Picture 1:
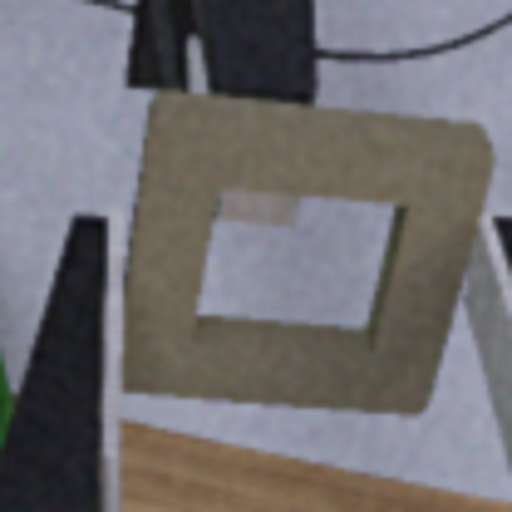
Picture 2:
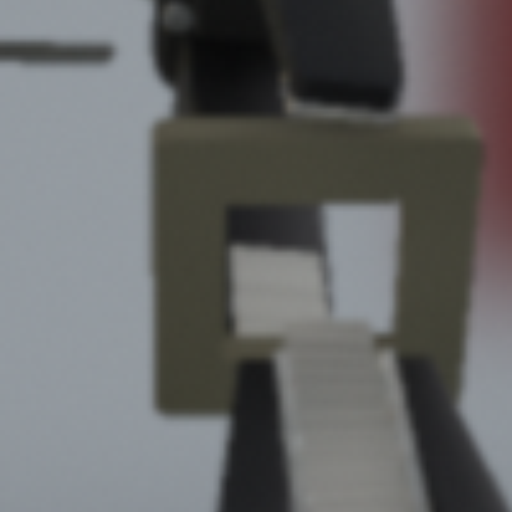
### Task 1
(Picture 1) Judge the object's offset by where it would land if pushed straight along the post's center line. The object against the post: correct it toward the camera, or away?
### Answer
toward the camera
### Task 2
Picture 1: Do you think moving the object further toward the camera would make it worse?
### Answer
No
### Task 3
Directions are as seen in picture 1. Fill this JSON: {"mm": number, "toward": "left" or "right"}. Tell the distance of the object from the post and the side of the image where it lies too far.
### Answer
{"mm": 2.3, "toward": "right"}
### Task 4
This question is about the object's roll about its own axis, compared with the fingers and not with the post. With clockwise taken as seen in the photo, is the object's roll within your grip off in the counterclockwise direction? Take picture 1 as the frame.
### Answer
No
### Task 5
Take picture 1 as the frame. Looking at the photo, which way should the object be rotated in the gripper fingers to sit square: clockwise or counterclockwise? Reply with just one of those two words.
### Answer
counterclockwise
